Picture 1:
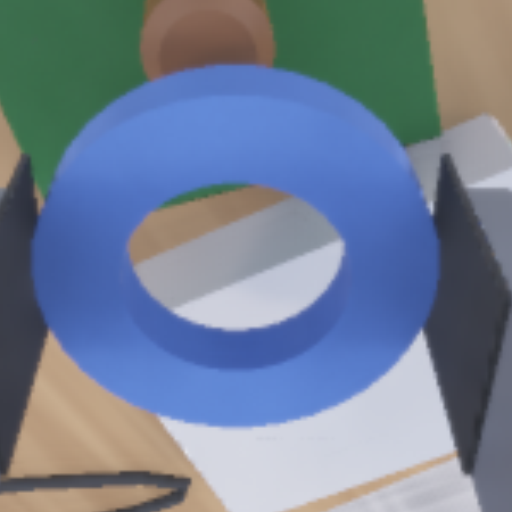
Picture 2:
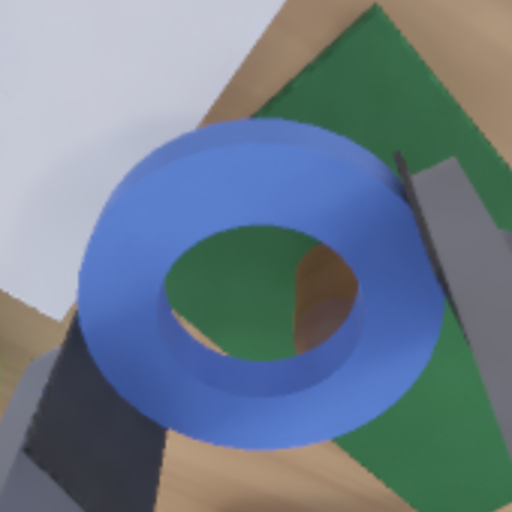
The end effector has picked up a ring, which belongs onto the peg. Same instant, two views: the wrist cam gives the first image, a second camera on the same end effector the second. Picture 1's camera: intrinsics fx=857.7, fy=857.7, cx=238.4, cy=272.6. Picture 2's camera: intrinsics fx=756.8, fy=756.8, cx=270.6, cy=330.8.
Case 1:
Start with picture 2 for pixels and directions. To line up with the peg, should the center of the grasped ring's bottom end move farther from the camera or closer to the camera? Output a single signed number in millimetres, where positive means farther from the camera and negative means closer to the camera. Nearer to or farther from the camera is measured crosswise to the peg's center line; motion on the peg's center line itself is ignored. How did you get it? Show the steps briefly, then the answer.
Picture 2: leading end at (261, 284), peg at (343, 347)
Picture 1: leading end at (235, 244), peg at (208, 58)
Let g be the gap along the axis, d the offset away from picture 2's camera, and s the offset to the right in picture 2
s ≈ -10.9 mm
In picture 2 it looks -8.2 mm out along the axis: 0.62 g + 0.79 d + 0.06 s = -8.2
In picture 1 it looks 20.1 mm out along the axis: 0.36 g - 0.81 d - 0.47 s = 20.1
Solving: g = 7.3 mm, d = -15.3 mm
Answer: 15.3

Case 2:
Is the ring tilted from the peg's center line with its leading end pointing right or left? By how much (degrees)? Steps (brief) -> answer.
Leading end at (261, 284)
10 mm back along its center line: (260, 331)
If it were straight, that would be at (256, 333)
The difference has a component of 4.0 px right
At about 8.94 px/mm, that's 4.0 / 8.94 = 0.4 mm
Its tail end leans asin(0.4 / 10) = 2° that way, so its leading end points left
Answer: left, 2°

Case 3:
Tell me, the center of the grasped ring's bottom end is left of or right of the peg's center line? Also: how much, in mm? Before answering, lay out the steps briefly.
Leading end at (261, 284), peg at (343, 347)
Gap along the axis ≈ 7.3 mm
Pushed straight on, it lands at (264, 253)
Its miss has a component of 80.0 px left
Scale that way ≈ 7.37 px/mm
Offset = 80.0 / 7.37 = 10.9 mm
Answer: left, 10.9 mm

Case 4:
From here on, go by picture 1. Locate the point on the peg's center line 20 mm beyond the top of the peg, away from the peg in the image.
(213, 145)

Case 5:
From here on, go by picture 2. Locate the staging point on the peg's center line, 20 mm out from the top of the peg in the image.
(348, 449)

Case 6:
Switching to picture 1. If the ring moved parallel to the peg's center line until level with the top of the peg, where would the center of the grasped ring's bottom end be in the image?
(232, 210)
